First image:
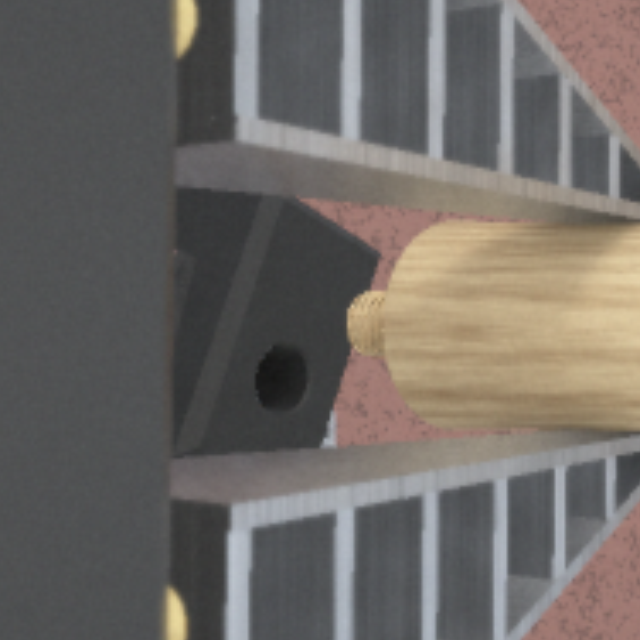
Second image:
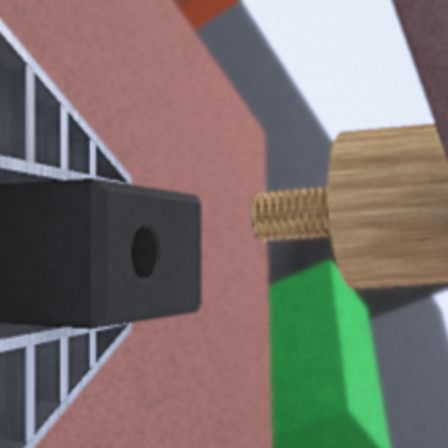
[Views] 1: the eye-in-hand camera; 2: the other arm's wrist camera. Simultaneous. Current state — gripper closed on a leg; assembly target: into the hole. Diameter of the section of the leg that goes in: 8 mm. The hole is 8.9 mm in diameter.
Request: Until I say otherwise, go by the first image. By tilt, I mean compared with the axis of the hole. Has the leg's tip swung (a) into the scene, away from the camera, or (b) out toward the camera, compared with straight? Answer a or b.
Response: a
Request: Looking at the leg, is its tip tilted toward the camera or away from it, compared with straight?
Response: away
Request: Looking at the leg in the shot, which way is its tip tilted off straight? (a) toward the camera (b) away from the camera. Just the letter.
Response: b
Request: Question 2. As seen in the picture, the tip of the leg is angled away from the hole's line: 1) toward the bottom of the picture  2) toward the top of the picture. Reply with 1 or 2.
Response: 1
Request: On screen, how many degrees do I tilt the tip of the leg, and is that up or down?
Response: 1.5°, up
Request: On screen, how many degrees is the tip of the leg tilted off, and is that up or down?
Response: 1.5°, down
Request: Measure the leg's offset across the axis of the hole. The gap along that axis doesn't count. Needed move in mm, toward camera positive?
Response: -3.6 mm
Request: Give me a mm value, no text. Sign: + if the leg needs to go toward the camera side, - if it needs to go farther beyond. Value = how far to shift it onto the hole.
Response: -3.6
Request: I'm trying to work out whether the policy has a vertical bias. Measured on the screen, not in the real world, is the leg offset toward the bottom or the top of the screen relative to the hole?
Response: Top
